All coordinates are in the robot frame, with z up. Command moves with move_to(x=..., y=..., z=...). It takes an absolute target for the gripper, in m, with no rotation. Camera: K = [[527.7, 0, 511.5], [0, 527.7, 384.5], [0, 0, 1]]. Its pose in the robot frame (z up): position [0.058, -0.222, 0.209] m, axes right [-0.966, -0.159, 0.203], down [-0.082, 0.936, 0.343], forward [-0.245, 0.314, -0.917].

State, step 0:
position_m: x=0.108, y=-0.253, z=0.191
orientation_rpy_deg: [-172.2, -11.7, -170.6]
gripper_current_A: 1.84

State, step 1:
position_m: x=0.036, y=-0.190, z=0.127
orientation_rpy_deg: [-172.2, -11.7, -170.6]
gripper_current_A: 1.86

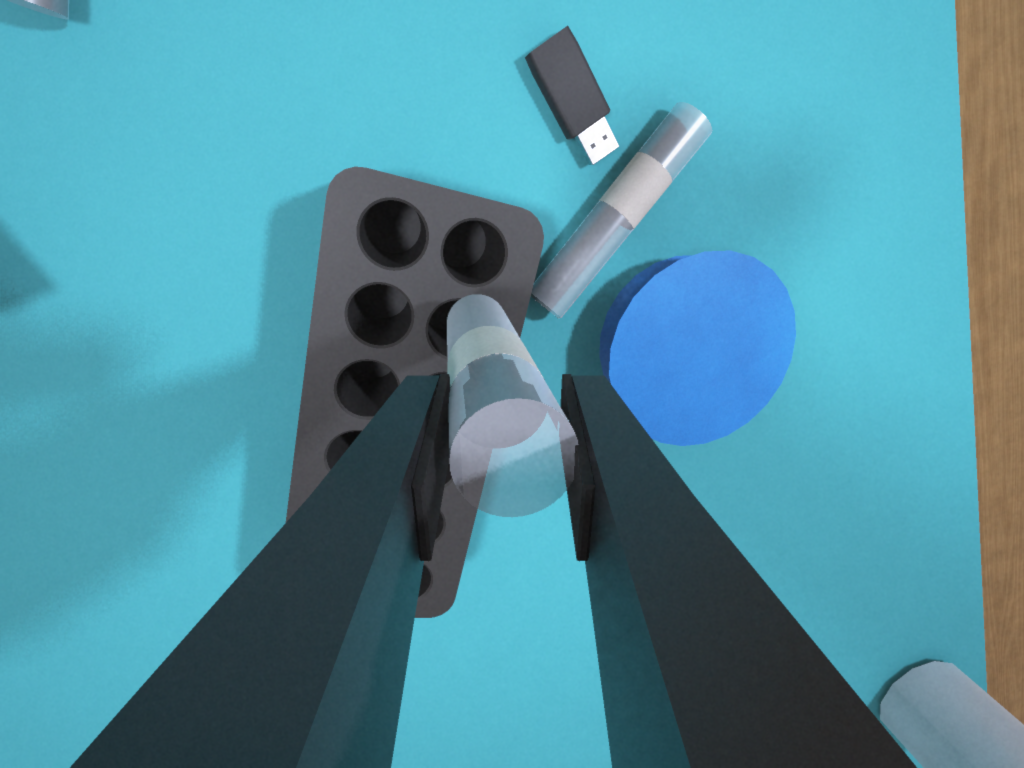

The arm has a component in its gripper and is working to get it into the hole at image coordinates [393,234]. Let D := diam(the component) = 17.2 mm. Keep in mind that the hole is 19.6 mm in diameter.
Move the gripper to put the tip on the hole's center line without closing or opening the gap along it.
move_to(x=0.061, y=-0.210, z=0.127)
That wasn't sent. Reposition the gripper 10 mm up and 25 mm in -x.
move_to(x=0.011, y=-0.190, z=0.137)
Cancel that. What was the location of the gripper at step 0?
x=0.108, y=-0.253, z=0.191
